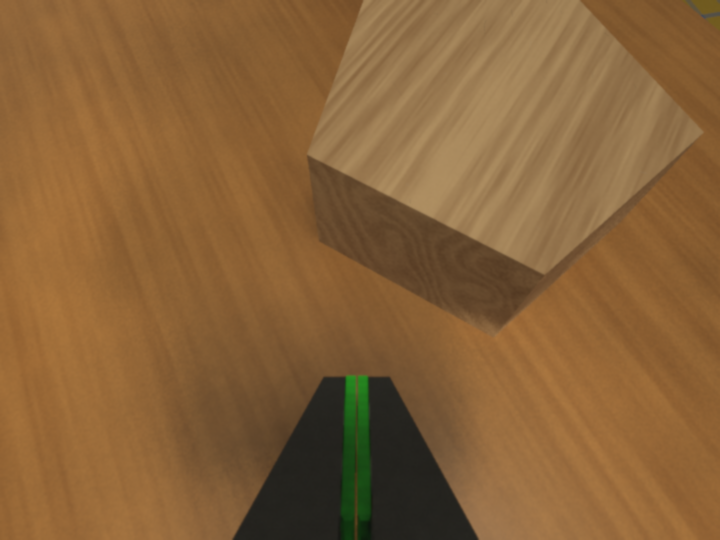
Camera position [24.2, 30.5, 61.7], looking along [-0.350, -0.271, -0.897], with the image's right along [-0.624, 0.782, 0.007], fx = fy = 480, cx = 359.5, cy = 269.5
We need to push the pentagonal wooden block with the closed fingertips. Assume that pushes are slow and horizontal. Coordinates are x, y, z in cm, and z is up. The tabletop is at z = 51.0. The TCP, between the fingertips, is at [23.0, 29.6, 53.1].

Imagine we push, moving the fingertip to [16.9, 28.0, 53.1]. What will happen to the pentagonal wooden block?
It slides along with almost no turn.
